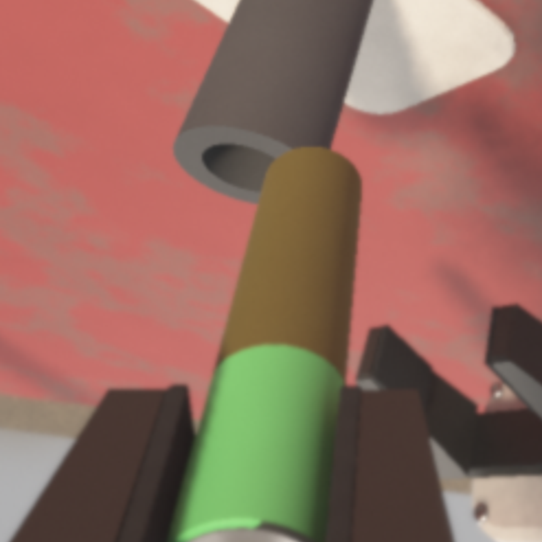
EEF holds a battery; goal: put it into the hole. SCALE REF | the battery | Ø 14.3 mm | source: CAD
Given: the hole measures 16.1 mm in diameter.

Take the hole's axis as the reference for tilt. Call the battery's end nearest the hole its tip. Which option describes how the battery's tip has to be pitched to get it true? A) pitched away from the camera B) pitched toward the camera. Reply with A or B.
B
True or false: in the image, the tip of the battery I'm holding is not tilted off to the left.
False
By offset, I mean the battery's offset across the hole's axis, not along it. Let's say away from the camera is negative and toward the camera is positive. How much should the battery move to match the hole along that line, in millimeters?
-21 mm
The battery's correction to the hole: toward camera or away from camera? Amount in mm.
Away from camera, 21 mm.
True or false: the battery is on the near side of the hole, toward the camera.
True
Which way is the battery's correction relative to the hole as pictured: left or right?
Left
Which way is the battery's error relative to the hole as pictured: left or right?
Right
